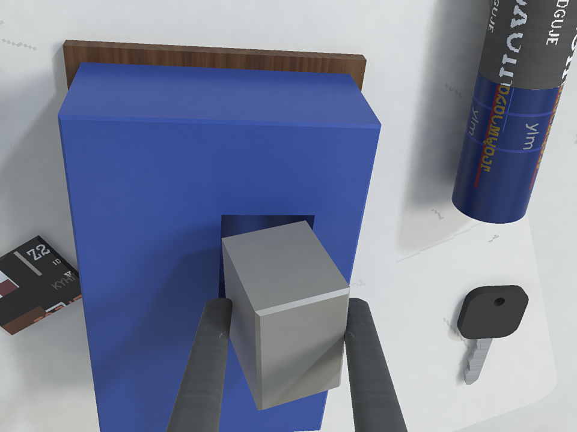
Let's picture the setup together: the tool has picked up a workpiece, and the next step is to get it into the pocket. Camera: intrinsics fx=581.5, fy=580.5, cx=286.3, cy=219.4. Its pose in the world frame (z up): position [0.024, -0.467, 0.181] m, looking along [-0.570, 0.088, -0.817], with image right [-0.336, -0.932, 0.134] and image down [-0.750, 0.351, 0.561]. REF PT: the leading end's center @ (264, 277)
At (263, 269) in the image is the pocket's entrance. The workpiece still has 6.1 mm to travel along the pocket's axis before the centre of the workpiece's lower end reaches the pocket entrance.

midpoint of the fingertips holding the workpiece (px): (286, 304)
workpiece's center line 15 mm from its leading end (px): (286, 322)
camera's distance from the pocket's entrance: 14.1 cm
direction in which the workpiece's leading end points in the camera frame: [-0.35, -0.56, 0.75]
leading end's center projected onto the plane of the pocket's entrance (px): (261, 261)
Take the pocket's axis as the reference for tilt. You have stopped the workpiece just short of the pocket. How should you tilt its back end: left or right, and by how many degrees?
Left, 12°
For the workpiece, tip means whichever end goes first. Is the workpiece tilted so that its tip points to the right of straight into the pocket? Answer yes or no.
no
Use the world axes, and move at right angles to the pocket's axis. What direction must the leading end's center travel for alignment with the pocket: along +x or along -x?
-x
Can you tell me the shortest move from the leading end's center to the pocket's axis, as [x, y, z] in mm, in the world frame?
[-2.5, 0.4, 0.0]
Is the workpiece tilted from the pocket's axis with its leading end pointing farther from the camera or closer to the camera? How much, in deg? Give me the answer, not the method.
3° closer
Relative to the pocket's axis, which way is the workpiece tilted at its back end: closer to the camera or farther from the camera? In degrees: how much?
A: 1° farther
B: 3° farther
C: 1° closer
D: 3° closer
B
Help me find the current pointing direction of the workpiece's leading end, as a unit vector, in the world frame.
[0.10, 0.19, -0.98]
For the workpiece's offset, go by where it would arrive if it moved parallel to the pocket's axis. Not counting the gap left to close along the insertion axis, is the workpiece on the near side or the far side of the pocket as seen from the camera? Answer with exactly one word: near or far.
near
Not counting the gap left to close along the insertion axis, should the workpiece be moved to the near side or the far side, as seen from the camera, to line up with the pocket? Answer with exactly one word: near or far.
far
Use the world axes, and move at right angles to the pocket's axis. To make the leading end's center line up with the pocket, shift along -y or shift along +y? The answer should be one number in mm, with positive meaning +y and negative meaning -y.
0.4
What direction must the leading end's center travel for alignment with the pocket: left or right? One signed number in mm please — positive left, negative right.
-0.2
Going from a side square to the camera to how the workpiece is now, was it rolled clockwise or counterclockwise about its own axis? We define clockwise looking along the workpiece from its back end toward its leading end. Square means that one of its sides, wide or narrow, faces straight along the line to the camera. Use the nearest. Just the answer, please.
clockwise
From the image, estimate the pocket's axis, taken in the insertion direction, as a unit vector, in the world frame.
[0.00, 0.00, -1.00]
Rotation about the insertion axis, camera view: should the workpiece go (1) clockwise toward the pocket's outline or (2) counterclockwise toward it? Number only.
1
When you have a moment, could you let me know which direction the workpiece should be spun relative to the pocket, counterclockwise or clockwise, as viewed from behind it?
Clockwise
